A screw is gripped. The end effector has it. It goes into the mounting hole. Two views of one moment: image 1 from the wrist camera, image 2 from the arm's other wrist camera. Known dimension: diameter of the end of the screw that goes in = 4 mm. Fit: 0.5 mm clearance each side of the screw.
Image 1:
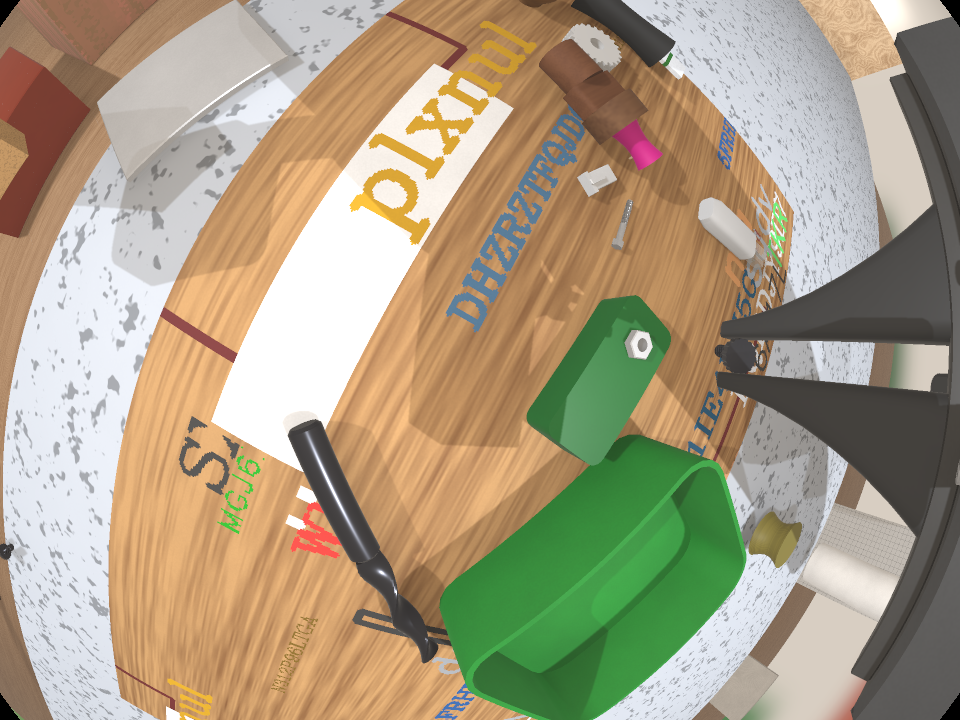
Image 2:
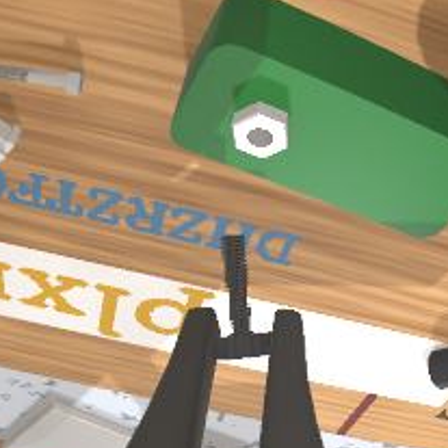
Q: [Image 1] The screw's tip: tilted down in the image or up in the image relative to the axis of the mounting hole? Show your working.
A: Tip at [719, 350]
10 mm back along its center line: [730, 353]
If it were straight, that would be at [745, 352]
The difference has a component of 2.3 px down in the image
At about 3.51 px/mm, that's 2.3 / 3.51 = 0.7 mm
Its back end leans asin(0.7 / 10) = 4° that way, so its tip points up in the image
So: Up
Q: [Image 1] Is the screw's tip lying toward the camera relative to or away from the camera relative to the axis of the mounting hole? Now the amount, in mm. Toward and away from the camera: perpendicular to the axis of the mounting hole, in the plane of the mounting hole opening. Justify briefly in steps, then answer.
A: Image 1: tip at [719, 350], mounting hole at [642, 345]
Image 2: tip at [232, 236], mounting hole at [260, 137]
Let g be the gap along the axis, d the offset away from image 1's camera, and s the offset downward in image 1
s ≈ 0.6 mm
In image 1 it looks 25.4 mm out along the axis: 0.67 g + 0.74 d = 25.4
In image 2 it looks 15.2 mm out along the axis: 0.69 g - 0.68 d - 0.22 s = 15.2
Solving: g = 29.6 mm, d = 7.5 mm
So: Away, 7.5 mm
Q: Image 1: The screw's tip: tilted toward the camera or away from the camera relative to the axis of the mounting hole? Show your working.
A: If it were straight, the screw would be seen about 55° from end-on
It's seen about 20° from end-on
Its back end leans 55 - 20 = 35° toward the camera, so its tip points away from the camera
So: Away
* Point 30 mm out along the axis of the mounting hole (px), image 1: [707, 348]
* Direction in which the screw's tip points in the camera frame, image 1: [0.31, -0.11, 0.94]
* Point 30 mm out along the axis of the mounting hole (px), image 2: [239, 268]
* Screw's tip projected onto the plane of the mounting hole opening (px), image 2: [254, 107]
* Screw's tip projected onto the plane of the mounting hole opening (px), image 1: [656, 347]
